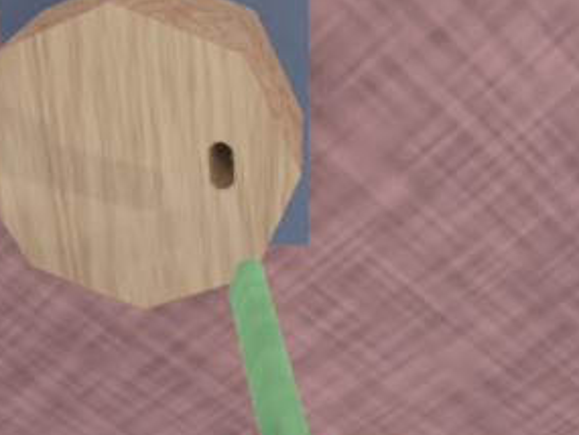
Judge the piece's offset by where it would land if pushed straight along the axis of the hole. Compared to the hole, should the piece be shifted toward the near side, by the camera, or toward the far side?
Toward the near side, 10 mm.

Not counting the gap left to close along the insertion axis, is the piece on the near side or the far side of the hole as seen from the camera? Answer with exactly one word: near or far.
far

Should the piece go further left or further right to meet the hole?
left

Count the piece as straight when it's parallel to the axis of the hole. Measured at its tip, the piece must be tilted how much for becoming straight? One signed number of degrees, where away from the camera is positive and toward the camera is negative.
+3°

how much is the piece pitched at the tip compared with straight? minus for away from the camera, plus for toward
+3°

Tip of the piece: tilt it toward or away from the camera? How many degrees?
Away, 3°

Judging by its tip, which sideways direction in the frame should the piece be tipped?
Right

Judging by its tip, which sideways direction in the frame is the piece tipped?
Left

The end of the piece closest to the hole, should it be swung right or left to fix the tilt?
It should be swung right.

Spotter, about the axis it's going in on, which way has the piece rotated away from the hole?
Clockwise

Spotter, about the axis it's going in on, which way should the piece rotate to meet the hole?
Counterclockwise

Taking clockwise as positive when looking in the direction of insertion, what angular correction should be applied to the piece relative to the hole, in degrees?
-17°
